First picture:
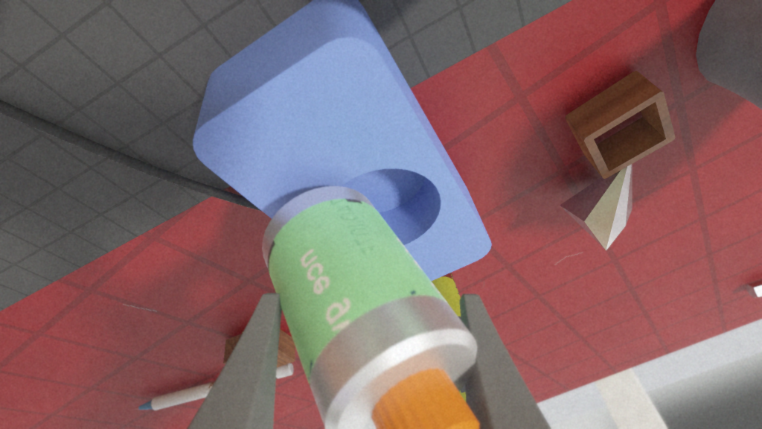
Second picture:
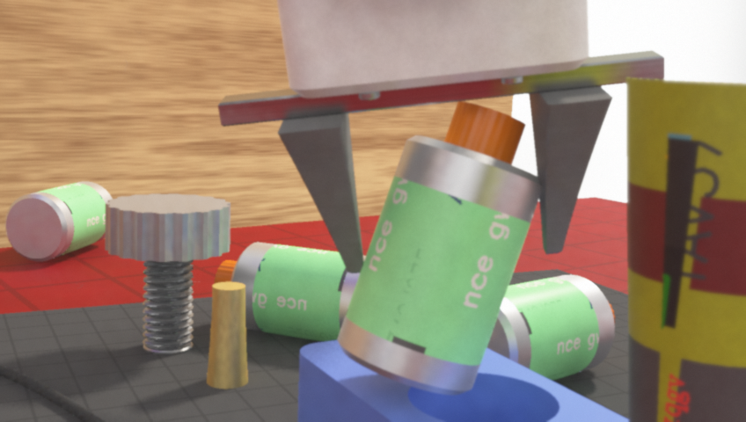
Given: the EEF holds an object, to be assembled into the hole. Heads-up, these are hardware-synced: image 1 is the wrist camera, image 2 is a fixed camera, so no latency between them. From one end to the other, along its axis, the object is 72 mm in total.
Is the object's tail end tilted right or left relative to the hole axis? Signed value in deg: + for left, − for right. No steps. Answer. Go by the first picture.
-17
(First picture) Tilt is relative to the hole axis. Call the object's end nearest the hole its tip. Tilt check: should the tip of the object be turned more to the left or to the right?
right
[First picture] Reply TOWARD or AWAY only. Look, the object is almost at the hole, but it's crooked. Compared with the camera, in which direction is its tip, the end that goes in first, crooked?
AWAY
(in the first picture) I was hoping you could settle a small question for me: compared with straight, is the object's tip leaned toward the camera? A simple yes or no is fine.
No
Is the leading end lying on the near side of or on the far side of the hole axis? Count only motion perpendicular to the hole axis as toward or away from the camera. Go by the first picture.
Near side
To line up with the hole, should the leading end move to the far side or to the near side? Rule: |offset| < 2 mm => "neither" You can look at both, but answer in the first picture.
Far side
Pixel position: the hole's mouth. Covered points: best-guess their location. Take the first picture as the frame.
[383, 214]
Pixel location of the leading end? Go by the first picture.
[320, 233]
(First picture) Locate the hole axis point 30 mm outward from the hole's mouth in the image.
[400, 287]
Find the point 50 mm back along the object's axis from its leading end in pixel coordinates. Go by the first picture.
[390, 360]
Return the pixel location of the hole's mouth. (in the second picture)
[483, 398]
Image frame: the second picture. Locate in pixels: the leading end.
[402, 369]
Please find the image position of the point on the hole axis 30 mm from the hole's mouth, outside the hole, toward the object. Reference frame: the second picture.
[490, 288]
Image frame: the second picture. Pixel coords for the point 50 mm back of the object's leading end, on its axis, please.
[464, 191]
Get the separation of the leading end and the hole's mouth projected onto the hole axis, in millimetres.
6.6 mm
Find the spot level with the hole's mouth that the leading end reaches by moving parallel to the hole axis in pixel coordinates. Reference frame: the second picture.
[401, 392]
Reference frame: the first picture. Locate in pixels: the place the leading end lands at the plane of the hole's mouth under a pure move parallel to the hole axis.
[319, 218]
